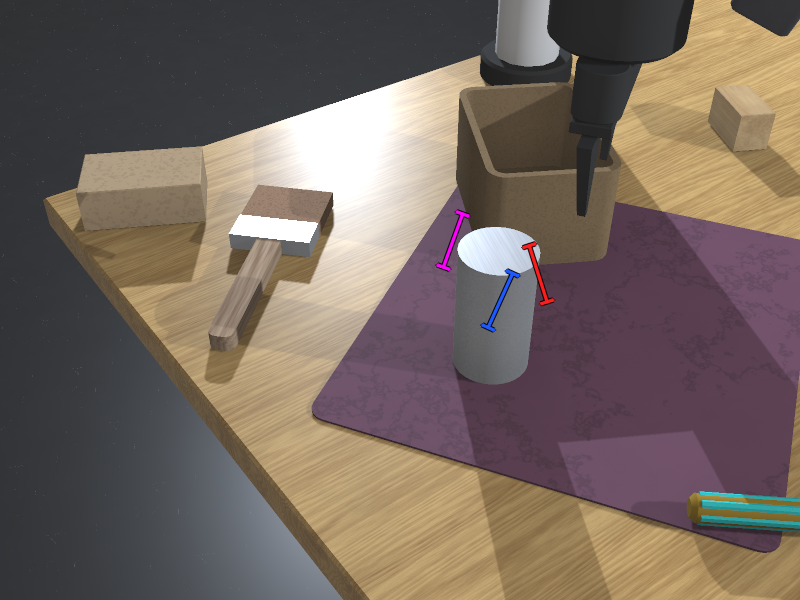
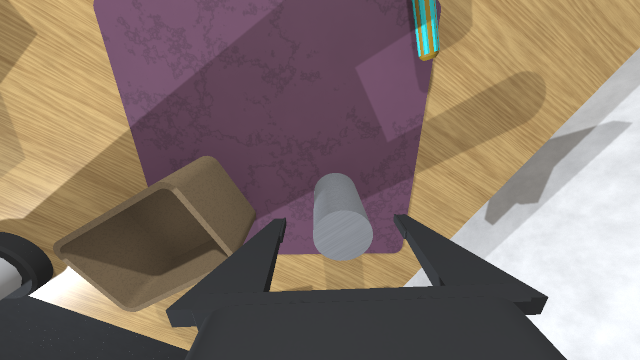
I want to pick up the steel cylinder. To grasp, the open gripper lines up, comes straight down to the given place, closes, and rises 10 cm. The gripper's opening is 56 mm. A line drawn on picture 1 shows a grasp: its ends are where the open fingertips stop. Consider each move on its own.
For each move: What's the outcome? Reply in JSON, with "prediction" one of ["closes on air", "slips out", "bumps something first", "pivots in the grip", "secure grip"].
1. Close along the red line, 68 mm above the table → {"prediction": "slips out"}
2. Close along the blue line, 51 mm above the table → {"prediction": "secure grip"}
